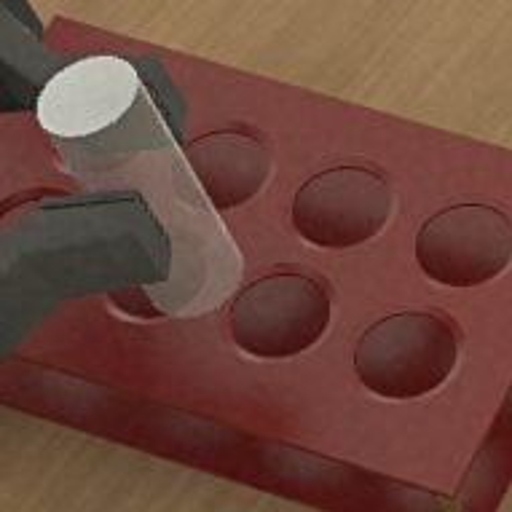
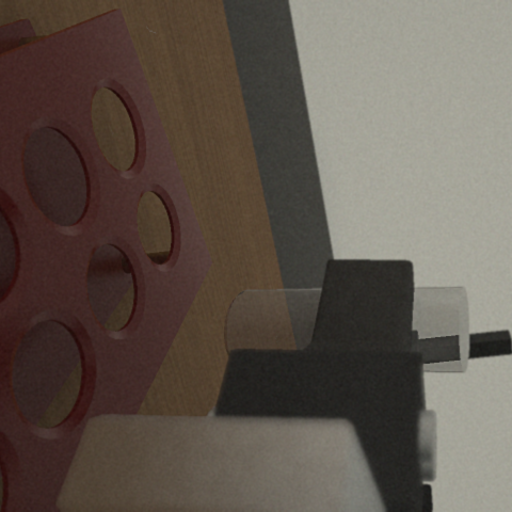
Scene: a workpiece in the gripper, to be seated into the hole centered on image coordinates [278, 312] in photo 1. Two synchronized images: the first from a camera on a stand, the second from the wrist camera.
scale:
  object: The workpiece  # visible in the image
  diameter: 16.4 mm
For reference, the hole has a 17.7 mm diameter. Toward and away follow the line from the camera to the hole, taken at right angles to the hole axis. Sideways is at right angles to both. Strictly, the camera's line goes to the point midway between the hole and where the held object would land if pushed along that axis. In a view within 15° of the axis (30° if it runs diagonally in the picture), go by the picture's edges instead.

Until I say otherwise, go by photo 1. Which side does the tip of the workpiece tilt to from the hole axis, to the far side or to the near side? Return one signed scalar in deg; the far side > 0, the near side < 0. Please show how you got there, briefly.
Tip at (199, 281)
30 mm back along its center line: (127, 163)
If it were straight, that would be at (156, 174)
The difference has a component of 23.0 px to the far side
At about 5.0 px/mm, that's 23.0 / 5.0 = 4.6 mm
Its tail end leans asin(4.6 / 30) = 9° that way, so its tip points to the near side
So: -9

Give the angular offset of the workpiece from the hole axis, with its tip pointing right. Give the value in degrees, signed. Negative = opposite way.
+7

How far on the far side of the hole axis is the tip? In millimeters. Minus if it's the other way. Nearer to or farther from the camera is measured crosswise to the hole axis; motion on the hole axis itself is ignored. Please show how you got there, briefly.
Photo 1: tip at (199, 281), hole at (278, 312)
Photo 2: tip at (243, 329), hole at (118, 286)
Let g be the gap along the axis, d the offset away from photo 1's camera, and s the offset to the right in photo 1
s ≈ -10.5 mm
In photo 1 it looks 9.1 mm out along the axis: 0.58 g + 0.81 d + 0.01 s = 9.1
In photo 2 it looks 21.5 mm out along the axis: 0.87 g - 0.48 d + 0.11 s = 21.5
Solving: g = 23.2 mm, d = -5.2 mm
So: -5.2

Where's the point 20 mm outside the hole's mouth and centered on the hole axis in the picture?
(254, 246)

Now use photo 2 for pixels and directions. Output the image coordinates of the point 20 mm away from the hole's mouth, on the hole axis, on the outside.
(217, 276)

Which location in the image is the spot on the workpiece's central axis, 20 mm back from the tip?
(335, 329)

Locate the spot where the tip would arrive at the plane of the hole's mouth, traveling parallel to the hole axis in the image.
(131, 341)

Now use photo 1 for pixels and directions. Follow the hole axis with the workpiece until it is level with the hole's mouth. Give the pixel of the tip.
(229, 357)
